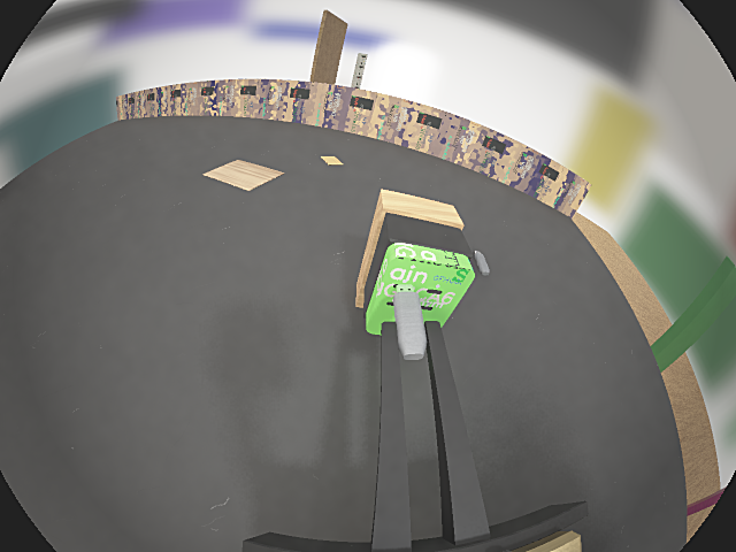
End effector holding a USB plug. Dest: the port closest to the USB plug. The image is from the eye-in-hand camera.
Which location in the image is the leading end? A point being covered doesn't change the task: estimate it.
[404, 286]
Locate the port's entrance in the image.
[401, 287]
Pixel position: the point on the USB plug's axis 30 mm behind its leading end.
[411, 337]
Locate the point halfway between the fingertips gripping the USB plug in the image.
[410, 324]
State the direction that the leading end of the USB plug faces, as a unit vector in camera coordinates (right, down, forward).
[0.00, -0.67, 0.74]
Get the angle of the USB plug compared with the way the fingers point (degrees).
1°
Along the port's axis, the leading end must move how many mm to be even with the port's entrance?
1.2 mm
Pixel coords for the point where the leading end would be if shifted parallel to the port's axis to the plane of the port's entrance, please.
[404, 284]
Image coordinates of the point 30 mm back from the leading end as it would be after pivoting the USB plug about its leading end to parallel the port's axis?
[411, 338]
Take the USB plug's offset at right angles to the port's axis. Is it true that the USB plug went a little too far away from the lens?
No
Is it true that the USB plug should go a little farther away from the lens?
Yes
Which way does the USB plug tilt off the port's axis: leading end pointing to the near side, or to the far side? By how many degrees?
far side, 1°
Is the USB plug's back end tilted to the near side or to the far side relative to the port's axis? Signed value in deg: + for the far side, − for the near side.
-1
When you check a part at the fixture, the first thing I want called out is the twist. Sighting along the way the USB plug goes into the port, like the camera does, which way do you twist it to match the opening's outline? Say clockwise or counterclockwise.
clockwise
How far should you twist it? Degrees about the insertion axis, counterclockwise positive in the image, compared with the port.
-12
